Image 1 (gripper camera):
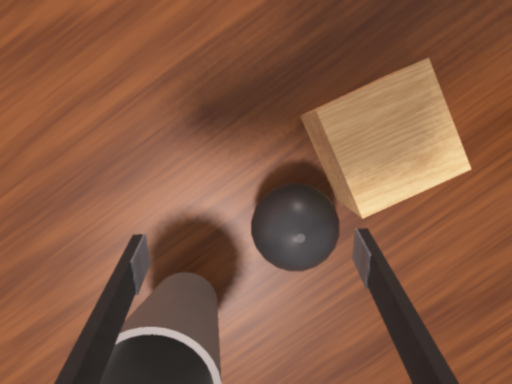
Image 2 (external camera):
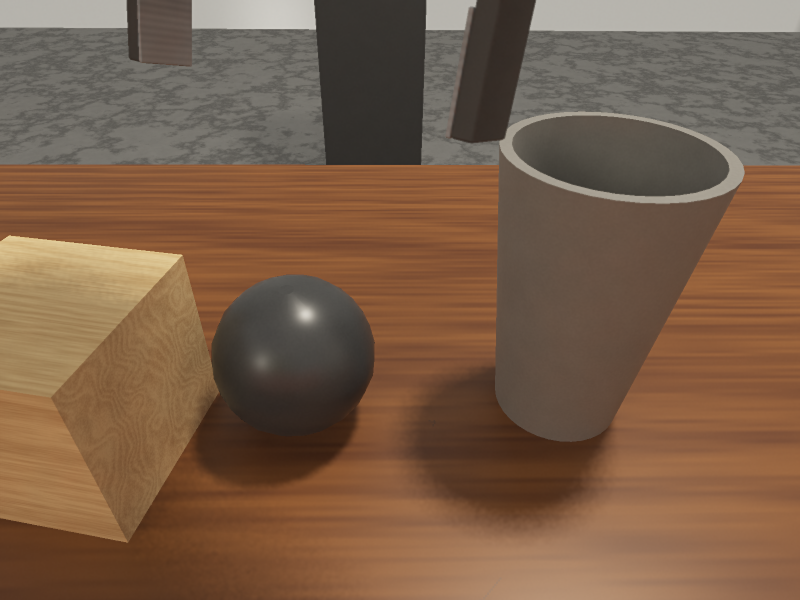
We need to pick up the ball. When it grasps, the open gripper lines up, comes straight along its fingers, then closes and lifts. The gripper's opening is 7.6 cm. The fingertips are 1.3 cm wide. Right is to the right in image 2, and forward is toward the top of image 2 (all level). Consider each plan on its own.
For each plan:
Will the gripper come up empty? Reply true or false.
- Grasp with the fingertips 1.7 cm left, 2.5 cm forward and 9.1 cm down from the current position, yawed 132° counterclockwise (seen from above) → false
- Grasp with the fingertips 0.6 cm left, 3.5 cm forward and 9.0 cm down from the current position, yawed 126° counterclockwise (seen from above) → false
